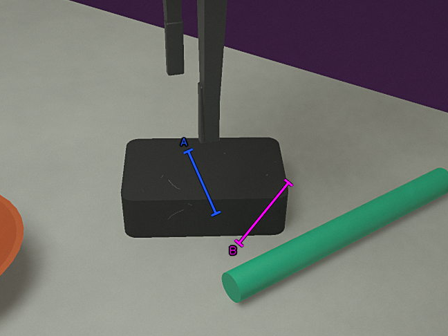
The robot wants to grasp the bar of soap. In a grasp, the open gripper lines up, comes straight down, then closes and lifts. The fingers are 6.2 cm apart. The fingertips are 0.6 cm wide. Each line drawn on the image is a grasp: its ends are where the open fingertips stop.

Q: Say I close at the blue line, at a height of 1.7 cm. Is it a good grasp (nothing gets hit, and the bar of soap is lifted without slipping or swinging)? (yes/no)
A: no
